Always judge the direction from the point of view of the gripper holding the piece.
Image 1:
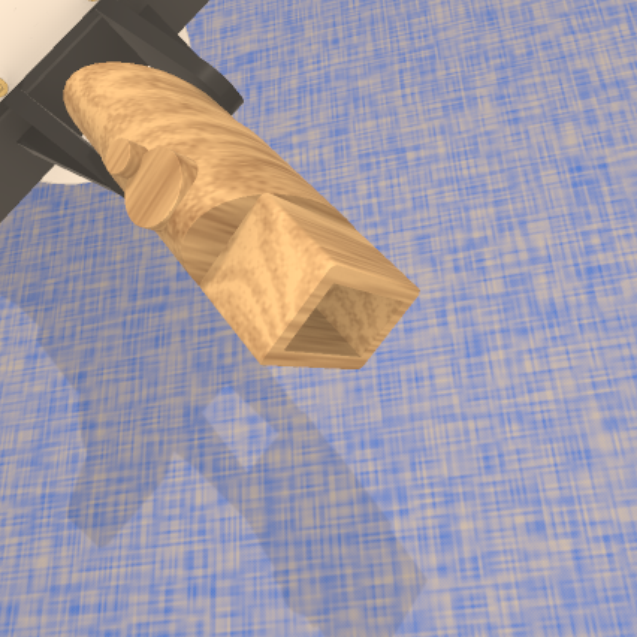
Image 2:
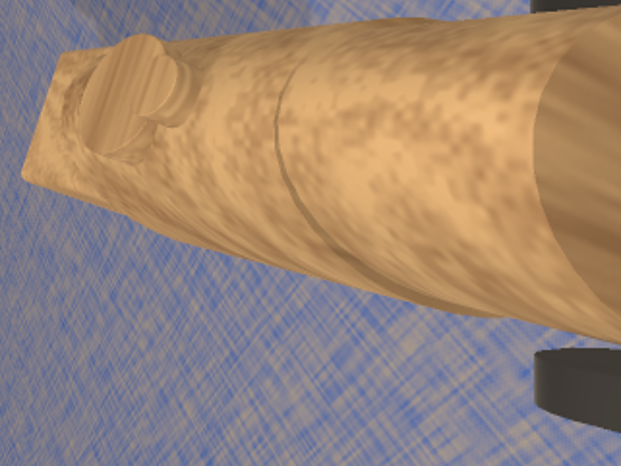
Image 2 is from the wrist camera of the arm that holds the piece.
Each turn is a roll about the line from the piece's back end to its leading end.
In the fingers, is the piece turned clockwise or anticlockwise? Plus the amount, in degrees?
17° clockwise
